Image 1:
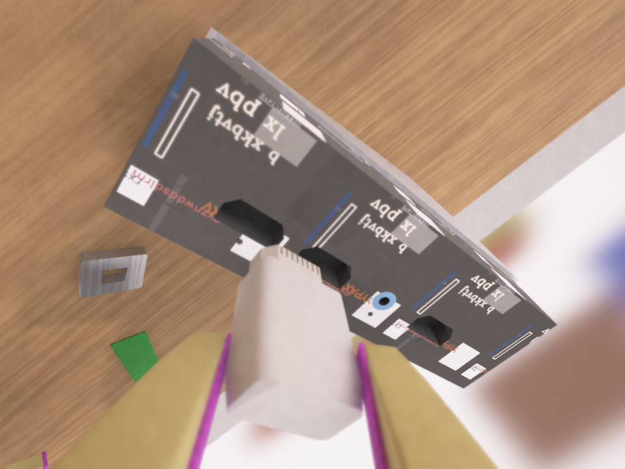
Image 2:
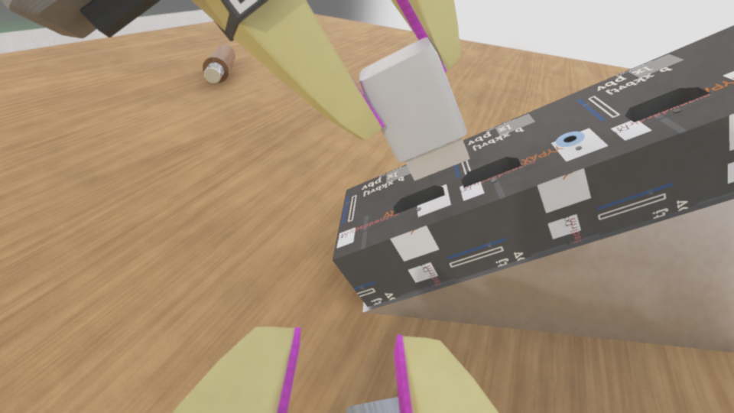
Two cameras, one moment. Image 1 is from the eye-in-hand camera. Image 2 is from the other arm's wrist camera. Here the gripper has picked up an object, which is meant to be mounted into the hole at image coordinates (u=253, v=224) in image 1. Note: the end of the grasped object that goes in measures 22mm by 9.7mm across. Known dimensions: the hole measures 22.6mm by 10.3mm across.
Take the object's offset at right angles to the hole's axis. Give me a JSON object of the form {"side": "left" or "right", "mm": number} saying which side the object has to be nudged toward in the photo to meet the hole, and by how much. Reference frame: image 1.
{"side": "left", "mm": 11}

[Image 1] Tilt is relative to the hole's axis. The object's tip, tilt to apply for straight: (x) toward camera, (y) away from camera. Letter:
y

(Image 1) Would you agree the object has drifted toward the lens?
No

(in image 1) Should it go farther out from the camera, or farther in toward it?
Farther in toward the camera, 8 mm.
